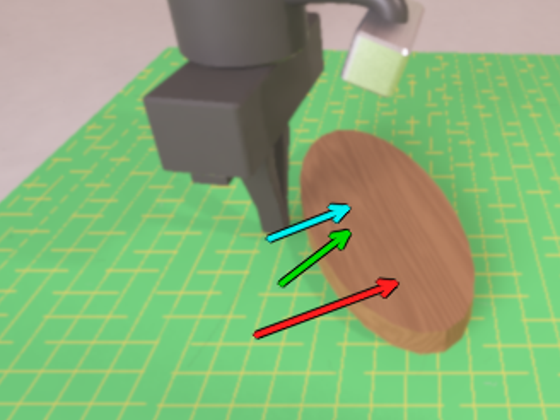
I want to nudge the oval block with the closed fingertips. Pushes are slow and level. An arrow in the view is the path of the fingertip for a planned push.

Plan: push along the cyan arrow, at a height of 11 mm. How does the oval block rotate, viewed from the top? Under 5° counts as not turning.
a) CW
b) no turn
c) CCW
a
